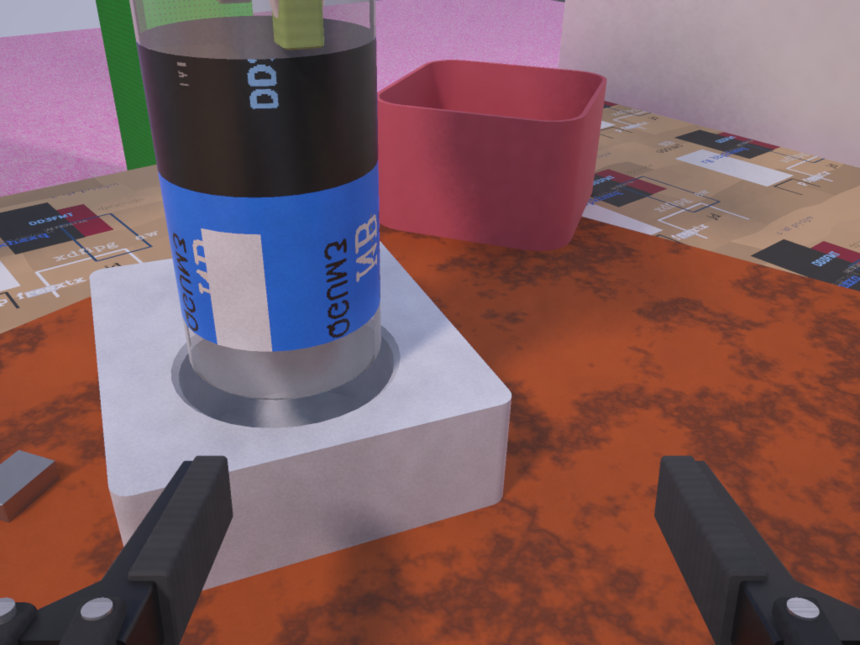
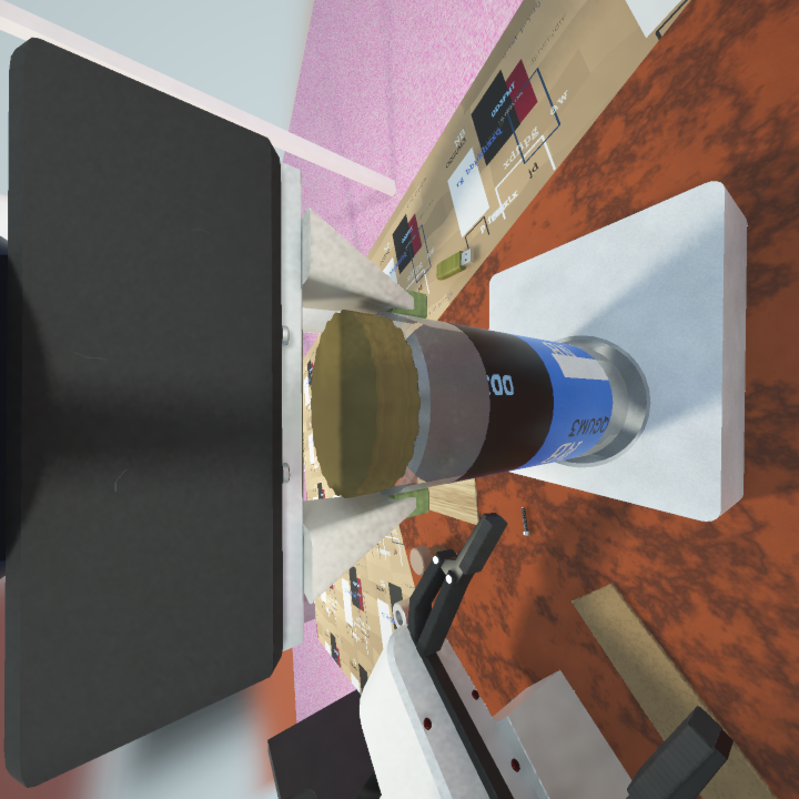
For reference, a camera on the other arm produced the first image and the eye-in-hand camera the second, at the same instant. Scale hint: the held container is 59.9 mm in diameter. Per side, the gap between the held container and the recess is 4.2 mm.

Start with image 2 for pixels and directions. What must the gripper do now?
It's lined up and straight, so push it straight in.
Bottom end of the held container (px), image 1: (287, 348)
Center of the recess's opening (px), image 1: (288, 358)
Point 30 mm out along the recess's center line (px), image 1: (280, 274)
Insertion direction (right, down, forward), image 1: [-0.02, 0.86, 0.51]
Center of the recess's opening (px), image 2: (569, 401)
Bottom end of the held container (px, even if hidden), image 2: (565, 401)
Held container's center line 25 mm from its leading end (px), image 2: (538, 401)
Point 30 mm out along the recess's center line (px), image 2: (536, 401)
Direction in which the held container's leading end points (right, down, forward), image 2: [0.85, 0.00, 0.53]
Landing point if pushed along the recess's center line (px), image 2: (569, 401)
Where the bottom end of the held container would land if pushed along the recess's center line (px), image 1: (288, 358)
